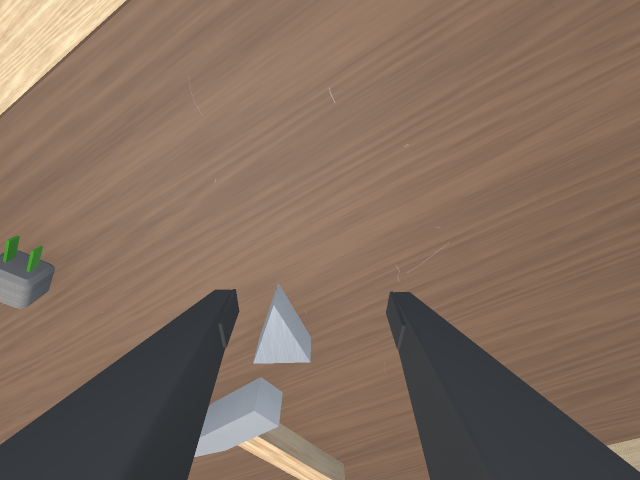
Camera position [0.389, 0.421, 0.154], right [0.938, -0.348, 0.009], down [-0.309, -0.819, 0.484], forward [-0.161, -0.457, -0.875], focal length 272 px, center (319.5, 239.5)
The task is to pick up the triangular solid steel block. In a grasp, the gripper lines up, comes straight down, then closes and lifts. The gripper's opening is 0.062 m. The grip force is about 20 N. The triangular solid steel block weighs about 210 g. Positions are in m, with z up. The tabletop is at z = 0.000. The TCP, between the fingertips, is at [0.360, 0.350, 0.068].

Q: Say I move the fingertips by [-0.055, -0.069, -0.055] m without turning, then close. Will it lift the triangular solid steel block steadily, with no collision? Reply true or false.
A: true

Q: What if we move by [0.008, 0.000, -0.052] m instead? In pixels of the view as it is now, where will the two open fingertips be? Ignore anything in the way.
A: [272, 234] and [380, 236]

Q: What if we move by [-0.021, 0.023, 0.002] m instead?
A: [157, 275] and [321, 278]

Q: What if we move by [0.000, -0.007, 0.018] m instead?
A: [235, 348] and [403, 349]

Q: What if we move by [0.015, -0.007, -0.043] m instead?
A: [287, 248] and [399, 250]
